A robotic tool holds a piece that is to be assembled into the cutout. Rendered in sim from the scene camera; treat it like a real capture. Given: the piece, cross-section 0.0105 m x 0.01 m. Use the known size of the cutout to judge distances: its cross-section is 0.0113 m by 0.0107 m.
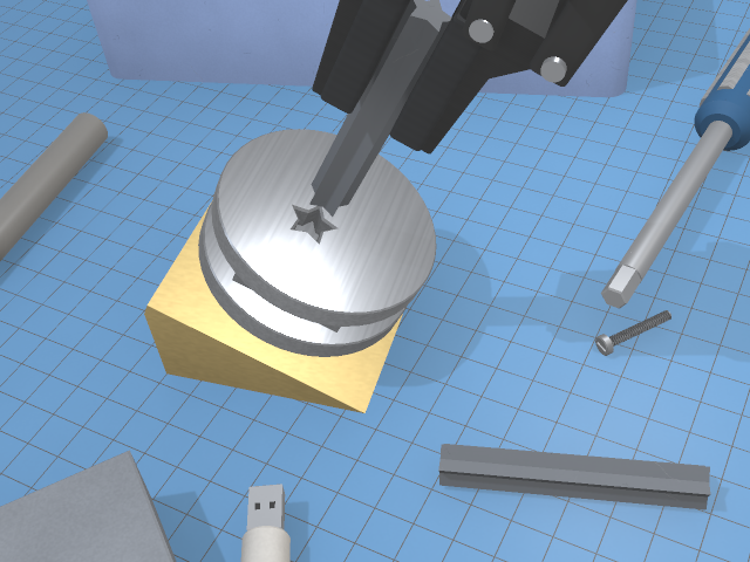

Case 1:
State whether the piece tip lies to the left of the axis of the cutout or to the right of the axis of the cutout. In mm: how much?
0.7 mm right

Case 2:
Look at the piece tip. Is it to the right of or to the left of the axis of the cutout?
right

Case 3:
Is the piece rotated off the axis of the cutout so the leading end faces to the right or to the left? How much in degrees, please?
1° left
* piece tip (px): (327, 199)
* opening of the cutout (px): (312, 222)
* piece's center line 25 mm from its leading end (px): (363, 133)
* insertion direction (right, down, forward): [-0.36, 0.55, 0.75]
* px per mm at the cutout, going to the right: 3.9
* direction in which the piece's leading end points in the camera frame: [-0.37, 0.54, 0.76]
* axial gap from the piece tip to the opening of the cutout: 10.3 mm
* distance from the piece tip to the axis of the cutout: 0.7 mm
